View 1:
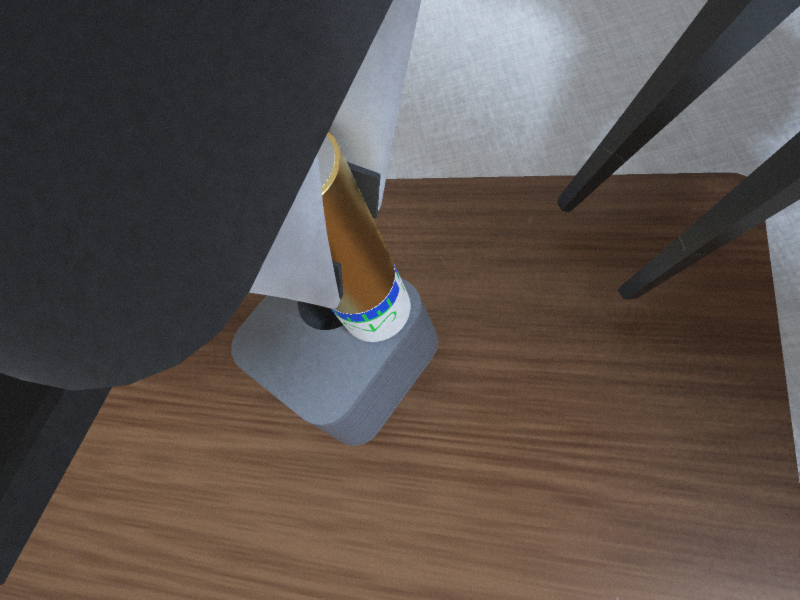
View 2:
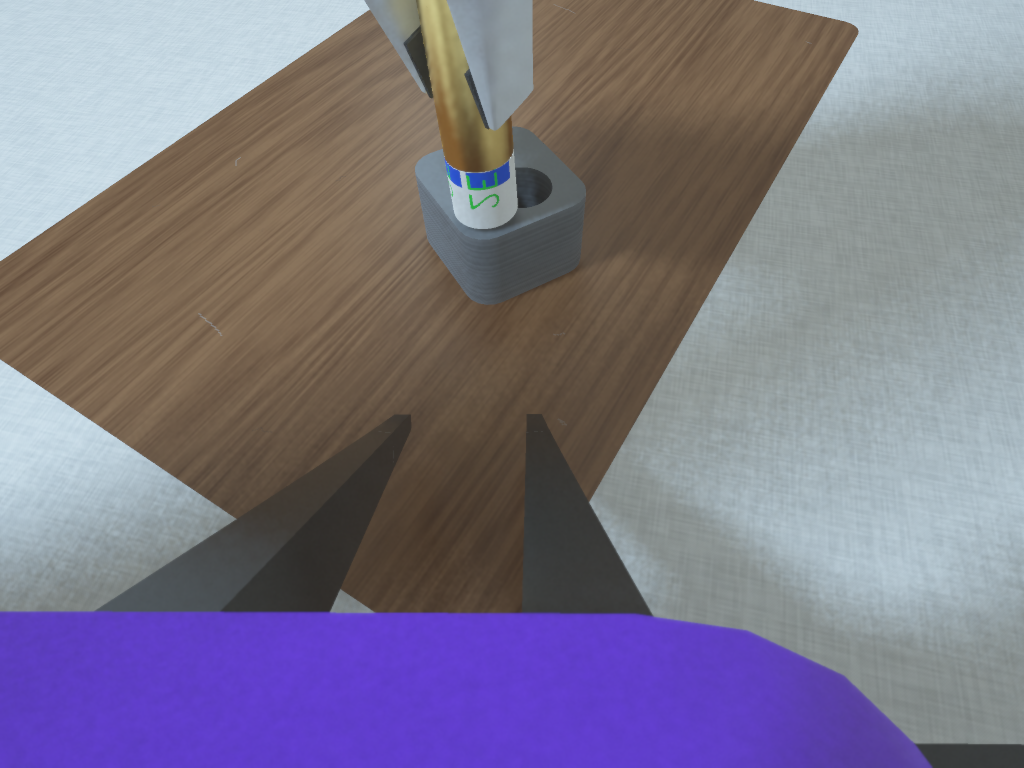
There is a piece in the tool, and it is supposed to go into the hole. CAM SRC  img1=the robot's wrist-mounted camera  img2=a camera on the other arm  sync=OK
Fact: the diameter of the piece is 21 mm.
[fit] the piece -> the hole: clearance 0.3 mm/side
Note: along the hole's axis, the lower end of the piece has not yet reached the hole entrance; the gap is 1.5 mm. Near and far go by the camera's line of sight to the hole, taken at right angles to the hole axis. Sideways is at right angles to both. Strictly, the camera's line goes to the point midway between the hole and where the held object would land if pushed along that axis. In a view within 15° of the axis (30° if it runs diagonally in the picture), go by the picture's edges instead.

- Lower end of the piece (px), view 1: (376, 309)
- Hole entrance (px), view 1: (330, 298)
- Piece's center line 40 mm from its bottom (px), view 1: (335, 243)
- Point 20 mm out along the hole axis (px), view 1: (305, 267)
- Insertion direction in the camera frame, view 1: [0.23, 0.42, 0.88]
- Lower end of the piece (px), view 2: (485, 207)
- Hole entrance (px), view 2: (520, 187)
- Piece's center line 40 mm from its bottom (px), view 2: (471, 93)
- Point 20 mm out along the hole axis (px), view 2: (519, 134)
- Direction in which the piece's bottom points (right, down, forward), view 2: [0.06, 0.55, 0.83]
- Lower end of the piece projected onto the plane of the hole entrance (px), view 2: (486, 211)
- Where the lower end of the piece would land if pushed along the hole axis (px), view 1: (377, 311)
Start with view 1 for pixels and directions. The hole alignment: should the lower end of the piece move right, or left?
Left
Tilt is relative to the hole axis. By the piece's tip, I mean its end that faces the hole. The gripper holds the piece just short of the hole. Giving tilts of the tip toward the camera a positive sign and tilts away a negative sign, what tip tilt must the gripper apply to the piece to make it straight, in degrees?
+2°
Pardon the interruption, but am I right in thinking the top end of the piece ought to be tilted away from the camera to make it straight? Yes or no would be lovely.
Yes
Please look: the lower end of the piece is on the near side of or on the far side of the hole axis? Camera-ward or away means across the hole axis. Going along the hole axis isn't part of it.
Near side
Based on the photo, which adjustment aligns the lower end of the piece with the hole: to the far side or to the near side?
Far side
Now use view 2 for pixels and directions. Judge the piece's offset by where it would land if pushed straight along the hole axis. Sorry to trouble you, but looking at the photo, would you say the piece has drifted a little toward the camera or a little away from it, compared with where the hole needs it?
toward
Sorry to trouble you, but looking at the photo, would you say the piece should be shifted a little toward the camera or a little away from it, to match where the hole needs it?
away
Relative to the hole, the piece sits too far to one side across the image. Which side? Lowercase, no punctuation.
left
